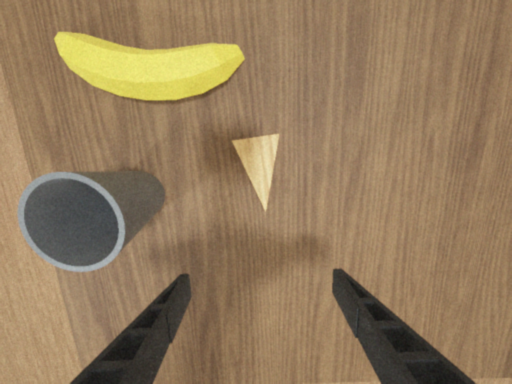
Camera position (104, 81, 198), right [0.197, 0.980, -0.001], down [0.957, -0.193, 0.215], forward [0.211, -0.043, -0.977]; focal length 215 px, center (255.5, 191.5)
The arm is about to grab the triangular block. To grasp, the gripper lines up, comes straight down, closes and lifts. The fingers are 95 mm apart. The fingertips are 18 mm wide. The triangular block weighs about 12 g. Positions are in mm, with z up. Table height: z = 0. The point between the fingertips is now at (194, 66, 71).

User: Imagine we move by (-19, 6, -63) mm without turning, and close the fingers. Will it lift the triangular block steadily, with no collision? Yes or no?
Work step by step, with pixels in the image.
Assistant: Open fingertips: (211, 224) and (312, 220)
Their height above the table: 8 mm
Way in: clear.
Between the pads: nothing. They close 4 mm to the side of it.
Answer: No
